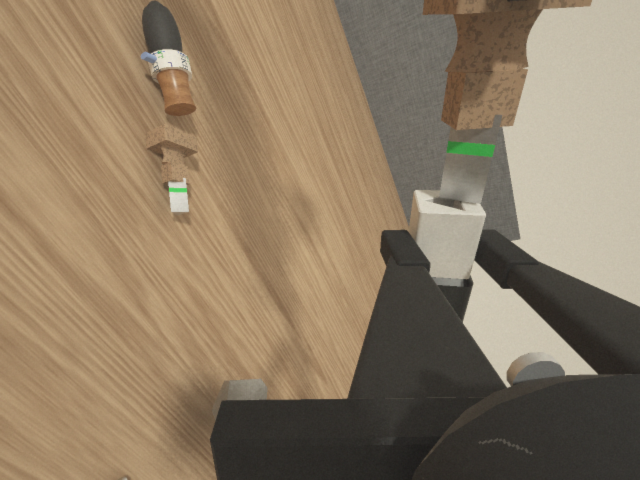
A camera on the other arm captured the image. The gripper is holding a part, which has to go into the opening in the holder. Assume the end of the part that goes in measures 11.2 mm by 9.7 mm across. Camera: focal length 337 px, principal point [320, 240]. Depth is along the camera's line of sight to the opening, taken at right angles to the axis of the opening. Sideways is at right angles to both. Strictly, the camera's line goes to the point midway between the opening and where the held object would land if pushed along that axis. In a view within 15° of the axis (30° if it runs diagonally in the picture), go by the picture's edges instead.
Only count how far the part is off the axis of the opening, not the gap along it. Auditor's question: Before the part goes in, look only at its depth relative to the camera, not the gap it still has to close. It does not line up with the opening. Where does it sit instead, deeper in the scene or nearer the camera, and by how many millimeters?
Deeper in the scene, 2.5 mm
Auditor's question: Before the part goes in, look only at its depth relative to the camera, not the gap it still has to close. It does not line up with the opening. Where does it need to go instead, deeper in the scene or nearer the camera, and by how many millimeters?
Nearer the camera, 2.5 mm
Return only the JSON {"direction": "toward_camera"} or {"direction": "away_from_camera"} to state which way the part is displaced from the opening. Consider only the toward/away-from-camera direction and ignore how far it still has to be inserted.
{"direction": "away_from_camera"}
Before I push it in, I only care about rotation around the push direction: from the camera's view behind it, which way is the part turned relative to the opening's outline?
Counterclockwise
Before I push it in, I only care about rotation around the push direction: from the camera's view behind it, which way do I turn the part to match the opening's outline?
Clockwise
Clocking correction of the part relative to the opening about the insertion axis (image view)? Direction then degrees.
CW 13 deg
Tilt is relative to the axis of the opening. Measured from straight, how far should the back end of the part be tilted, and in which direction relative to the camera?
3°, away from the camera
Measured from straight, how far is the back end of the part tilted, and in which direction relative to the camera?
3°, toward the camera
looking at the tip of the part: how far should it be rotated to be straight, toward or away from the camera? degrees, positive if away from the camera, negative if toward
-3°
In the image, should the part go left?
Yes
